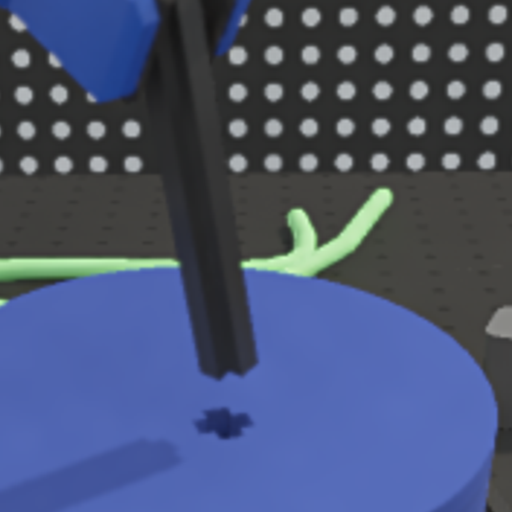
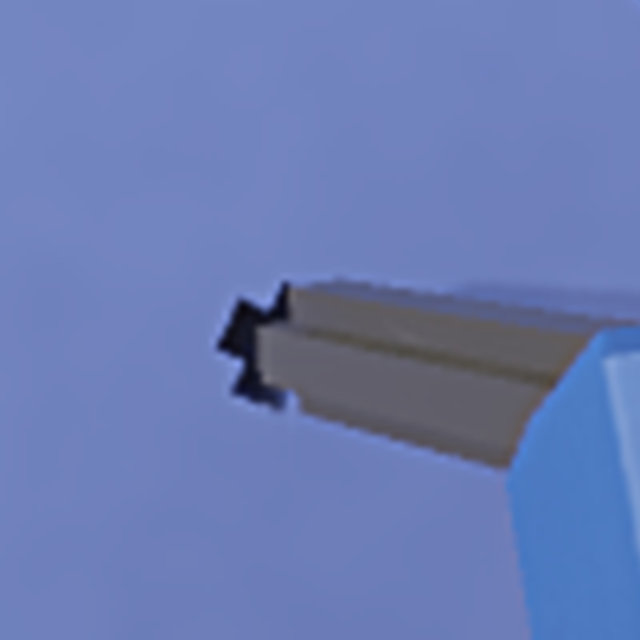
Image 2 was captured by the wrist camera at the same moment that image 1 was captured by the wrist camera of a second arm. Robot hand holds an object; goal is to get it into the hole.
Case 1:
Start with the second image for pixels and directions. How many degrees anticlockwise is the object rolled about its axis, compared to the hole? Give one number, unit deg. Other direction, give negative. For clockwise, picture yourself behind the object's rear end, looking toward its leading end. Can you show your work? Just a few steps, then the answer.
Across its leading end, its midline runs from (314, 282) to (323, 408)
Matched to the hole, that would run from (344, 286) to (293, 404)
So it's rolled about 30° anticlockwise
Final answer: +30
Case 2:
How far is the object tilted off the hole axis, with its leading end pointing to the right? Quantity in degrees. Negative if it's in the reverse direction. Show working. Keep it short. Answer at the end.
Leading end at (319, 345)
20 mm back along its center line: (467, 377)
If it were straight, that would be at (383, 382)
The difference has a component of 86.4 px to the right
At about 18.56 px/mm, that's 86.4 / 18.56 = 4.7 mm
Its rear end leans asin(4.7 / 20) = 14° that way, so its leading end points to the left
Final answer: -14
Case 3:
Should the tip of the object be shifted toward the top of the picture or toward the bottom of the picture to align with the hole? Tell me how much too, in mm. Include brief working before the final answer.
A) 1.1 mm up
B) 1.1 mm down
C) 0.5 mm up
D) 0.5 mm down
Leading end at (319, 345), hole at (282, 347)
Gap along the axis ≈ 10.4 mm
Pushed straight in, it lands at (291, 329)
Its miss has a component of 17.3 px toward the top of the picture
Scale that way ≈ 15.4 px/mm
Offset = 17.3 / 15.4 = 1.1 mm
Final answer: B
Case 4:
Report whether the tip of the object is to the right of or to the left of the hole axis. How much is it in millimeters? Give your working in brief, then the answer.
Leading end at (319, 345), hole at (282, 347)
Gap along the axis ≈ 10.4 mm
Pushed straight in, it lands at (291, 329)
Its miss has a component of 9.1 px to the right
Scale that way ≈ 15.43 px/mm
Offset = 9.1 / 15.43 = 0.6 mm
Final answer: right, 0.6 mm
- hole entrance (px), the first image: (223, 423)
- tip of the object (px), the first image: (228, 361)
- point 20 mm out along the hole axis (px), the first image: (227, 292)
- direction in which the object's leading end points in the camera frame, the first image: [0.17, 0.71, 0.68]
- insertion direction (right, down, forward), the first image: [0.00, 0.82, 0.57]
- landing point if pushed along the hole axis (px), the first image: (226, 427)
